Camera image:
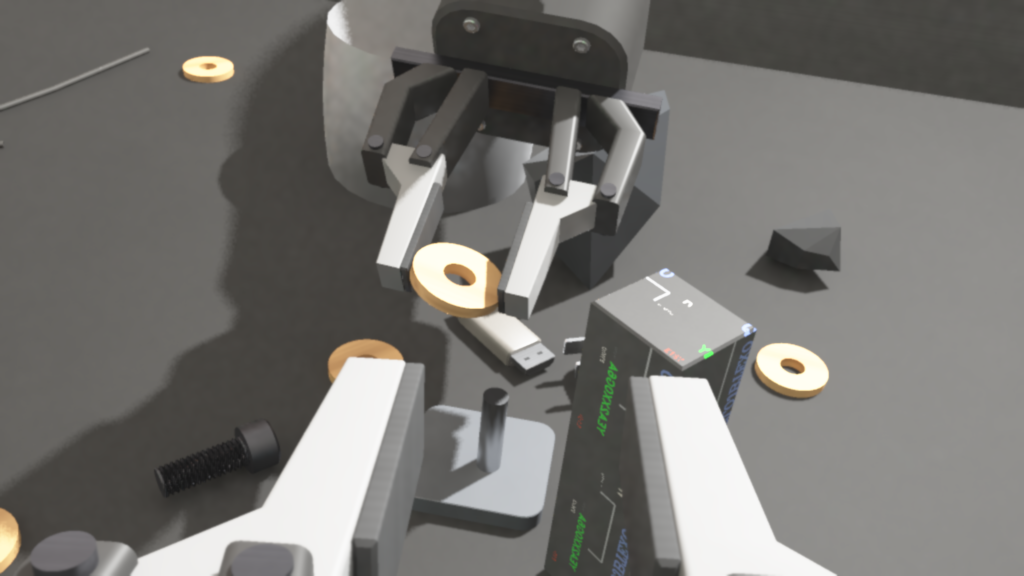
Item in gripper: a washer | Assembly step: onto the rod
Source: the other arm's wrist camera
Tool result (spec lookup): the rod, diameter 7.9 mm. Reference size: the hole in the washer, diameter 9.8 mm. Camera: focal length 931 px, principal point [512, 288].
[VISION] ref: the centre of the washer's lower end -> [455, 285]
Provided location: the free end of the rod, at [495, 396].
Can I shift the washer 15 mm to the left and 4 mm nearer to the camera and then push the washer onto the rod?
No. That move goes the wrong way. Swing the washer's rear end 15° to the left and 2° further from the camera, pivoting on its bottom. Move the washer 15 mm to the right and 4 mm nearer to the camera. Then slide it straight on.
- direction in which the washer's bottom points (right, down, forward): [-0.34, 0.73, 0.59]
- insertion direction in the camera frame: [-0.09, 0.80, 0.59]
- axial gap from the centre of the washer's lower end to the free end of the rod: 37 mm
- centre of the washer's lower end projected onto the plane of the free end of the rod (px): [448, 383]
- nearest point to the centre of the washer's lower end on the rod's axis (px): [506, 298]
